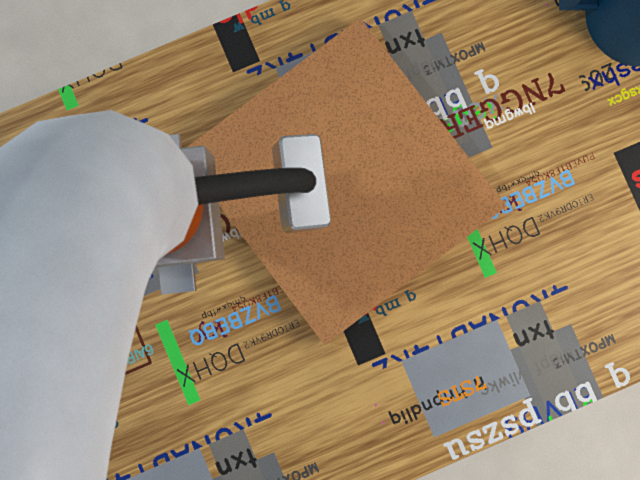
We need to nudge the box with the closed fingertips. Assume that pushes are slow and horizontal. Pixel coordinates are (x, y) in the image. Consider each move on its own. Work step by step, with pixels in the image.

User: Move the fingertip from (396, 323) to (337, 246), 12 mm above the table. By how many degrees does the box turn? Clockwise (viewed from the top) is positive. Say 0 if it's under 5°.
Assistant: Center of mass: (342, 181)
Looking along the push, its line passes 33 mm left of the center of mass.
Pushing on the left turns it clockwise.
Answer: 12

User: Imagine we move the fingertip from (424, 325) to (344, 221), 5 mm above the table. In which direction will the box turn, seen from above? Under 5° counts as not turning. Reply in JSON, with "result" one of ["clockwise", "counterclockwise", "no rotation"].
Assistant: Center of mass: (342, 181)
Looking along the push, its line passes 17 mm left of the center of mass.
Pushing on the left turns it clockwise.
Answer: {"result": "clockwise"}

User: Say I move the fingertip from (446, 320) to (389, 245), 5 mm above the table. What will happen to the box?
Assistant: Center of mass: (342, 181)
The line of the push goes through the center of mass.
That leaves almost no lever to turn it.
Answer: It slides along with almost no turn.

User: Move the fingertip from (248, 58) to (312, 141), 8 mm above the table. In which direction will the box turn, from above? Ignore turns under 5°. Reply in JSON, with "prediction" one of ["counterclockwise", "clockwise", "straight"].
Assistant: Center of mass: (342, 181)
Looking along the push, its line passes 1 mm left of the center of mass.
That leaves almost no lever to turn it.
Answer: {"prediction": "straight"}

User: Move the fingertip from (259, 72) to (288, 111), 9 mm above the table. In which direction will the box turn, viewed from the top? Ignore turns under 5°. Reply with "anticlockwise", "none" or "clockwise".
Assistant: Center of mass: (342, 181)
The line of the push goes through the center of mass.
That leaves almost no lever to turn it.
Answer: none

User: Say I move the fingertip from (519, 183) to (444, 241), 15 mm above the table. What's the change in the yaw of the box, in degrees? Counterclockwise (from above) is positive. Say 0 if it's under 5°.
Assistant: Center of mass: (342, 181)
Looking along the push, its line passes 84 mm left of the center of mass.
Pushing on the left turns it clockwise.
Answer: -19
